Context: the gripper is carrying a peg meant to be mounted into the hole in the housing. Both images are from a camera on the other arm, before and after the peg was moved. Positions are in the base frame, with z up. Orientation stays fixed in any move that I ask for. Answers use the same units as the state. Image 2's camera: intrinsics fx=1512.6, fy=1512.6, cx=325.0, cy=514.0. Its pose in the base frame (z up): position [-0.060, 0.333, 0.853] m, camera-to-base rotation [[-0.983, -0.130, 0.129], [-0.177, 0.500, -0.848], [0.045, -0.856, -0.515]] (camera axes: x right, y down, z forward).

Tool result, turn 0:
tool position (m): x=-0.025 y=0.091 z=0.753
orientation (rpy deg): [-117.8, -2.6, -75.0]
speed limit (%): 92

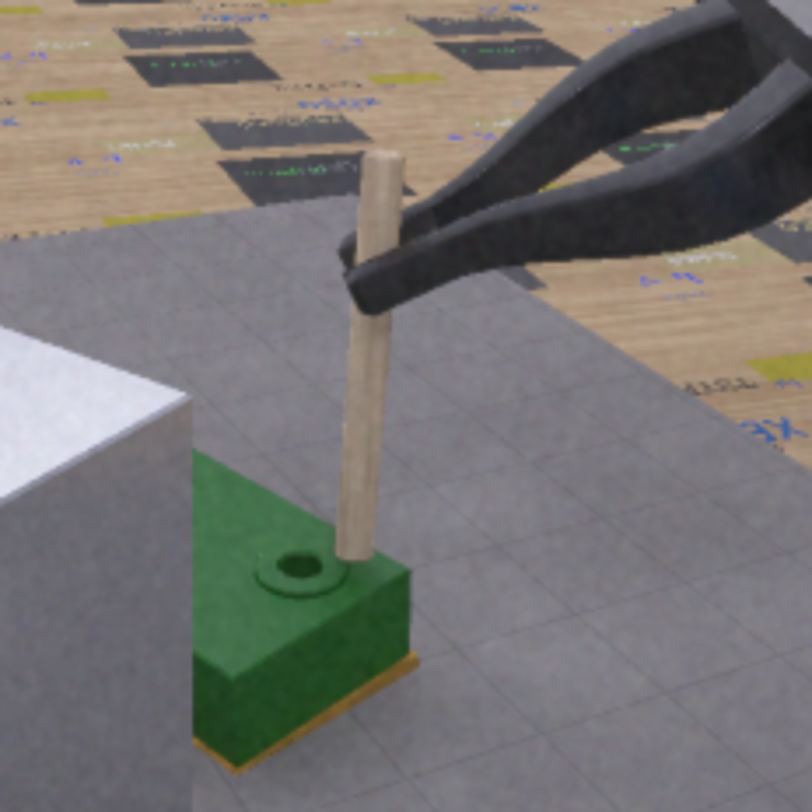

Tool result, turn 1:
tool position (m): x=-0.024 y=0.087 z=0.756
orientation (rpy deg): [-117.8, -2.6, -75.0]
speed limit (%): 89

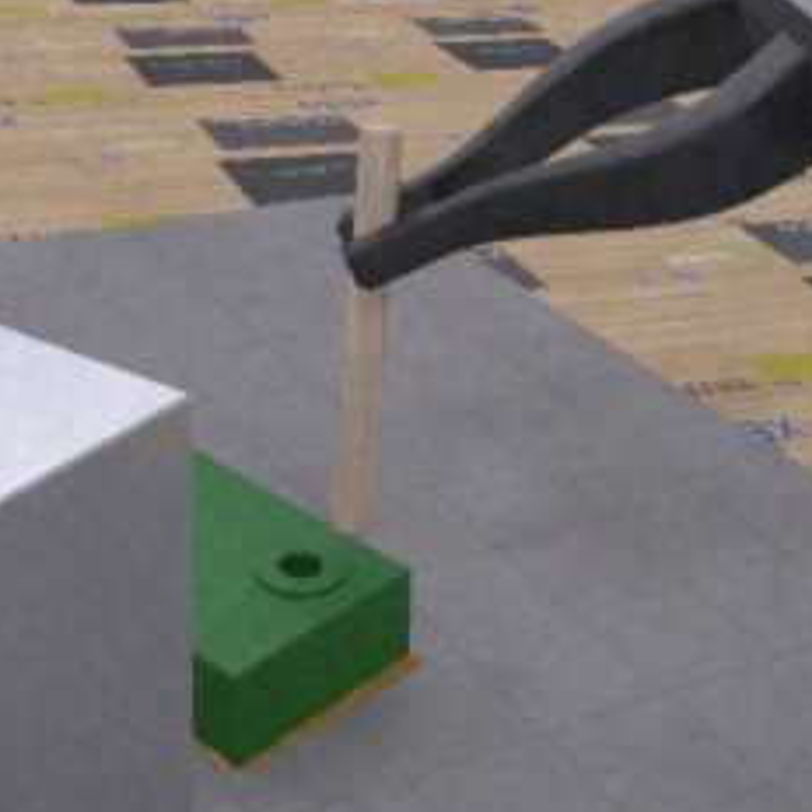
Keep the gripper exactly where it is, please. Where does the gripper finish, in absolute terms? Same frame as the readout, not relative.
x=-0.024 y=0.087 z=0.756
